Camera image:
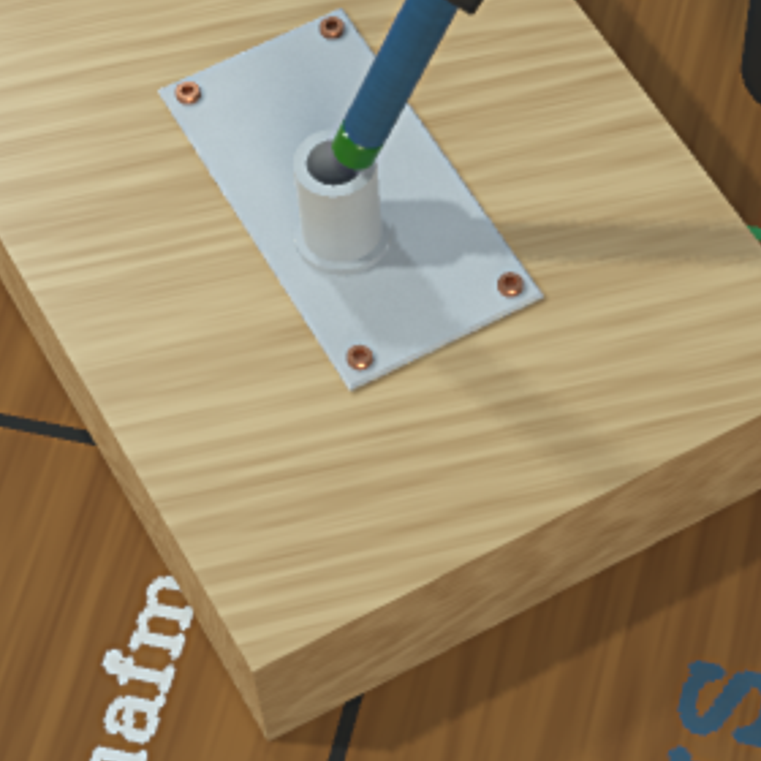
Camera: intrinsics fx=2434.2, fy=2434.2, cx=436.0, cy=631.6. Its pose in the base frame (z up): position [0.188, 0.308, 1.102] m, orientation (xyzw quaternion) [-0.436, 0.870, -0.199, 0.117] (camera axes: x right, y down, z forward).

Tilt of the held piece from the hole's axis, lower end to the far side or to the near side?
Far side
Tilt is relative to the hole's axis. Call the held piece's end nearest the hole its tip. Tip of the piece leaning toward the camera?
No
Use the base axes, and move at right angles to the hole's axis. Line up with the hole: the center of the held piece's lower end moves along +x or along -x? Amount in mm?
+x, 3.4 mm
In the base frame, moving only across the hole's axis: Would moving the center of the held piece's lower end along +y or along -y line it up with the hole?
+y
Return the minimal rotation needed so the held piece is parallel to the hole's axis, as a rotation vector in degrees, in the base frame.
[-16, 14, 0]
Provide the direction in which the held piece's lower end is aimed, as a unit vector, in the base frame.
[0.24, 0.27, -0.93]
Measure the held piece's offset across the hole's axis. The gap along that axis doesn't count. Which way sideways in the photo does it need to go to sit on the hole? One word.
left
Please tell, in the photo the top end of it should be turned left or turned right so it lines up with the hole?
left
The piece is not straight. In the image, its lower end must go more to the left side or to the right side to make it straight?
right
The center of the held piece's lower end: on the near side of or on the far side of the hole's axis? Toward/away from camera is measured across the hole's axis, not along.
Near side
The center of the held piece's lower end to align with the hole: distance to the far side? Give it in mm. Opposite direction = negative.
1.5
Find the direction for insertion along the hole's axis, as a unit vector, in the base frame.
[0.00, 0.00, -1.00]
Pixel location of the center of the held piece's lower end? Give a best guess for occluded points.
[353, 152]
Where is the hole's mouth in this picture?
[334, 162]
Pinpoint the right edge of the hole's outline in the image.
[363, 159]
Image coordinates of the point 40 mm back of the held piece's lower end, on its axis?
[412, 40]
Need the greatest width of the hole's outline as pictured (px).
57 px
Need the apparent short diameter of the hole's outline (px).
46 px
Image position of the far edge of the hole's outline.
[332, 139]
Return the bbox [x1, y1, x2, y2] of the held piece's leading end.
[335, 136, 370, 168]
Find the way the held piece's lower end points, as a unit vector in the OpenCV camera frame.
[-0.33, 0.40, 0.86]
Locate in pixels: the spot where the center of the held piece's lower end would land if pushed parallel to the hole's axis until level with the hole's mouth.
[354, 166]
